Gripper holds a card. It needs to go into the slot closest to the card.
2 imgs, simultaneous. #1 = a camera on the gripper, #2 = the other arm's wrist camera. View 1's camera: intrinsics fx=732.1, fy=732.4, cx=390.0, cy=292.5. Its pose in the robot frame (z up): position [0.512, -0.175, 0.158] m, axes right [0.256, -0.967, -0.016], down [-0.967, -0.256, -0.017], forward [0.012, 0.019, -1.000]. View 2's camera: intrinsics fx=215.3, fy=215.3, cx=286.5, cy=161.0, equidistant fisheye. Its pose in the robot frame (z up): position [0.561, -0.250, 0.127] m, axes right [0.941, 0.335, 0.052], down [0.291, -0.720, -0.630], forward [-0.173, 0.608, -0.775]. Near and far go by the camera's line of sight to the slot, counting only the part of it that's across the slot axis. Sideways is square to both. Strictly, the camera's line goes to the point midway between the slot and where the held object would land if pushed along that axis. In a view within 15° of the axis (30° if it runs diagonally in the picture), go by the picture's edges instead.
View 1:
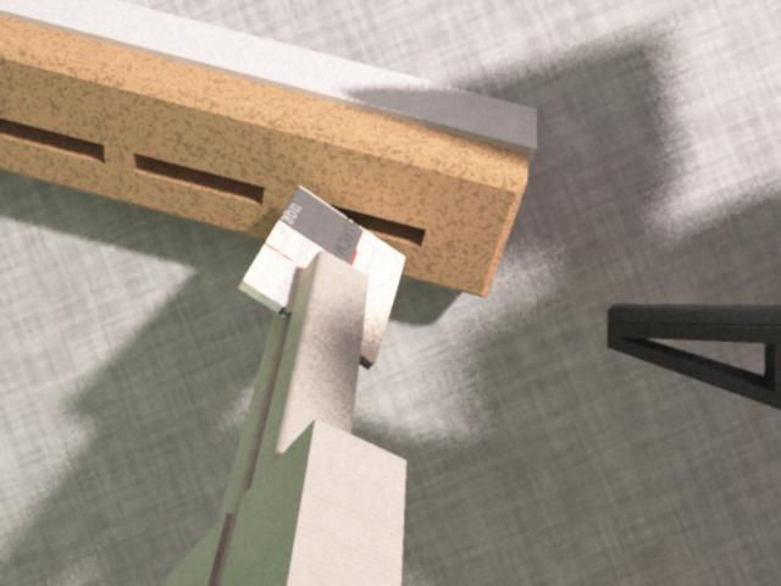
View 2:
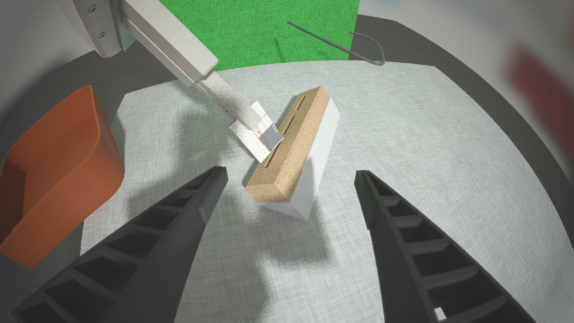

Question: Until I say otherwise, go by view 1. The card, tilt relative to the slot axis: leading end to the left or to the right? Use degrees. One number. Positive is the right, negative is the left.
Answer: 0
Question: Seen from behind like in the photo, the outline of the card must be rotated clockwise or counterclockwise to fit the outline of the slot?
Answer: counterclockwise
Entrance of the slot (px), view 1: (357, 221)
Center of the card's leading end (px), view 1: (350, 225)
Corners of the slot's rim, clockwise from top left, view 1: (293, 194), (426, 229), (421, 247), (290, 213)
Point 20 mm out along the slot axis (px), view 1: (334, 278)
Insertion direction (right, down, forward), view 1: [0.16, -0.56, 0.81]
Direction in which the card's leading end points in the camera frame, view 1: [0.16, -0.56, 0.81]
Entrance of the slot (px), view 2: (272, 153)
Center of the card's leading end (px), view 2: (271, 150)
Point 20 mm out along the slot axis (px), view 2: (255, 131)
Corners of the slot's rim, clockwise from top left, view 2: (277, 141), (282, 139), (267, 167), (262, 168)
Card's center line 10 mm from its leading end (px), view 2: (263, 139)
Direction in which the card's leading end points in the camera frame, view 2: [0.52, 0.68, 0.52]
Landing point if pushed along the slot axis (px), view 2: (273, 152)
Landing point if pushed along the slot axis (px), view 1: (353, 219)
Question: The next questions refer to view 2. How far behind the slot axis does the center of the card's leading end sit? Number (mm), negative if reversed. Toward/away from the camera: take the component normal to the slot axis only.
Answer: 0.5
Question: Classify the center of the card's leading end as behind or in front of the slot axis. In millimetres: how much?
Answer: 0.5 mm behind
